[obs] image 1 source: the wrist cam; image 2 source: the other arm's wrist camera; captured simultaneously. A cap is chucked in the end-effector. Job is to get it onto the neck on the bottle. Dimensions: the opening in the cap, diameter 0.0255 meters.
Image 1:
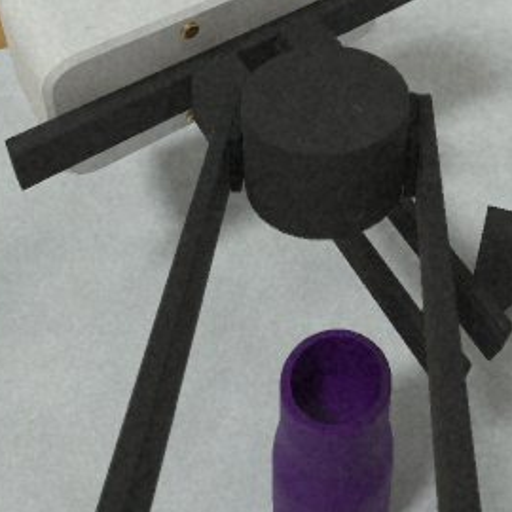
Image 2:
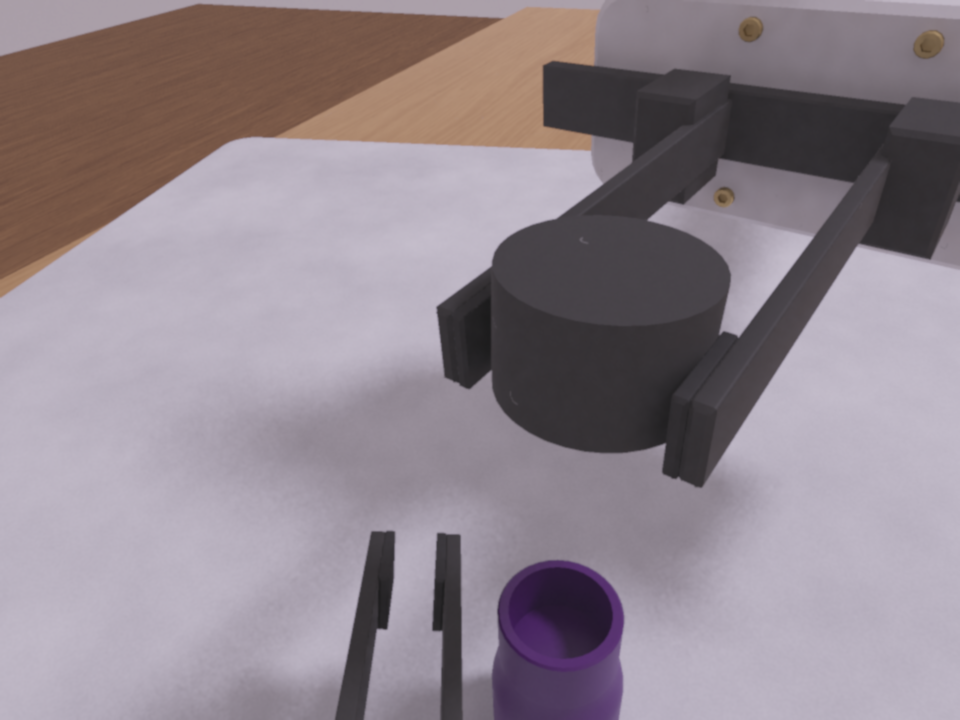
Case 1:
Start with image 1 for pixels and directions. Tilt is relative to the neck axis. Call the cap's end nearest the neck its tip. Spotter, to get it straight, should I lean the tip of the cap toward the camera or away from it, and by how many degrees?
Toward the camera, 2°
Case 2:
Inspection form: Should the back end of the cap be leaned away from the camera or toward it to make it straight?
The back end should be leaned 2° away from the camera.
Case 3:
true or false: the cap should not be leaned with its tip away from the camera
true
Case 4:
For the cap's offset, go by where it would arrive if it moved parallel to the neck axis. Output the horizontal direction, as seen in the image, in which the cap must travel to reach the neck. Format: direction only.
right
